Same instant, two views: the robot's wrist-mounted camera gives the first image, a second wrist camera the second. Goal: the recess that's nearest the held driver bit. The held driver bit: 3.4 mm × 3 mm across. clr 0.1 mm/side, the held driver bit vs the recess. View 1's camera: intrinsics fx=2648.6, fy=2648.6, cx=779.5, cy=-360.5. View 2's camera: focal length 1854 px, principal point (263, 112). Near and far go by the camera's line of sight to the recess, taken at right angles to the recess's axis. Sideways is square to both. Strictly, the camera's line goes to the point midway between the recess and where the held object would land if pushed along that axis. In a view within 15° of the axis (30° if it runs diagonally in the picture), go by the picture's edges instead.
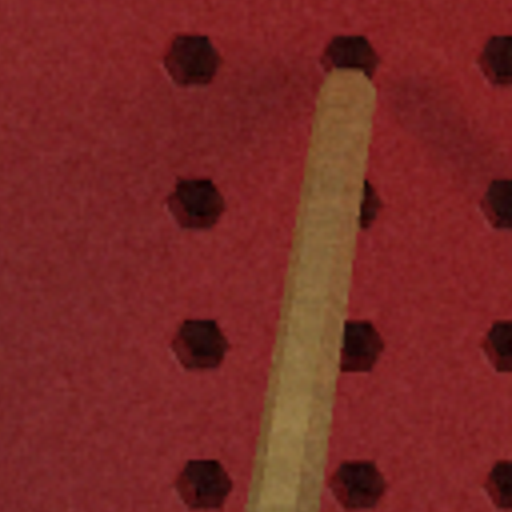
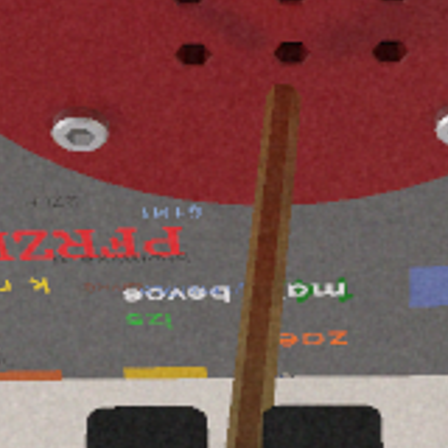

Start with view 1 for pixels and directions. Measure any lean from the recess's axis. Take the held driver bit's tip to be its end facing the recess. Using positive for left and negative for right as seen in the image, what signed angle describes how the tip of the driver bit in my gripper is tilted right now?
11.3°
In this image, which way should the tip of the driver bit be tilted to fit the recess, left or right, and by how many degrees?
Right, 11.3 degrees
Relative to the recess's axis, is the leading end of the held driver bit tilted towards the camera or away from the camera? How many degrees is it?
11.8° towards
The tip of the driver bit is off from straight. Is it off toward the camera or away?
toward
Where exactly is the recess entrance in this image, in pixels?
(348, 62)
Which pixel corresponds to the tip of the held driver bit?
(347, 89)
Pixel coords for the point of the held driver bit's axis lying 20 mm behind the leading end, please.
(315, 295)
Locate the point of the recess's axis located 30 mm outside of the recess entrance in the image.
(250, 228)
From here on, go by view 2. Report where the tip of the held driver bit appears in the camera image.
(284, 95)
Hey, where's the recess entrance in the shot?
(291, 54)
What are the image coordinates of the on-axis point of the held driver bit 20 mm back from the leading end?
(270, 226)
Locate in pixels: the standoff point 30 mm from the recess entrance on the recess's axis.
(296, 312)
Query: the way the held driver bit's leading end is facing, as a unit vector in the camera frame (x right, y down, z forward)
[0.07, -0.58, 0.81]
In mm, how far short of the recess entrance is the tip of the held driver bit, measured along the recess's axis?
5.3 mm
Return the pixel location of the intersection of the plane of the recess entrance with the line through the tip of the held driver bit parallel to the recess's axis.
(283, 53)
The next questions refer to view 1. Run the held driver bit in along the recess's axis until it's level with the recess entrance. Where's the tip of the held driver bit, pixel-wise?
(361, 64)
